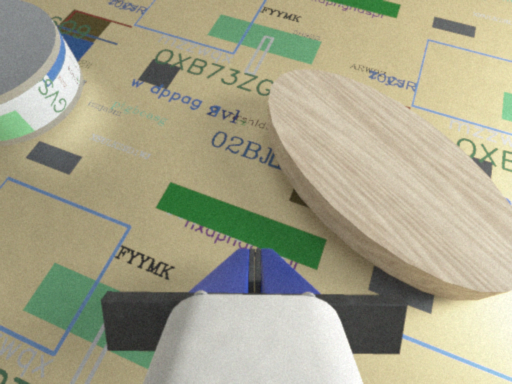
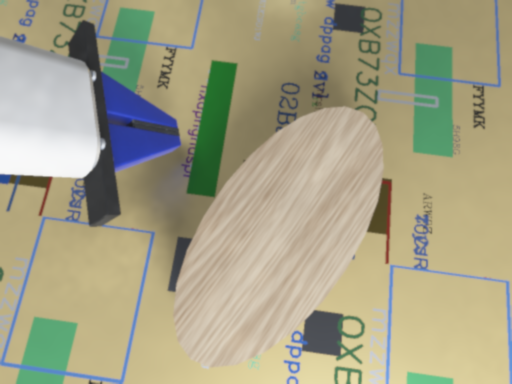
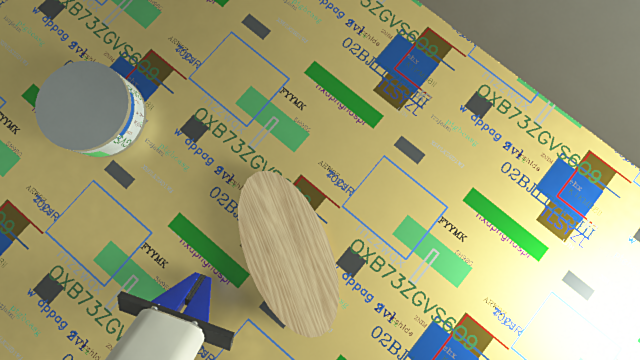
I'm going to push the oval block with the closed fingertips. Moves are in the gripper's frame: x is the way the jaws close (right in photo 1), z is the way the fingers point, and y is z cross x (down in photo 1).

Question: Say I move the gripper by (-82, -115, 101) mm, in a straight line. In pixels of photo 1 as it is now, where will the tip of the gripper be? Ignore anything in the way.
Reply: (133, 25)

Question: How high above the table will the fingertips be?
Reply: 18 mm

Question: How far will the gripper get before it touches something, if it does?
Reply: All the way
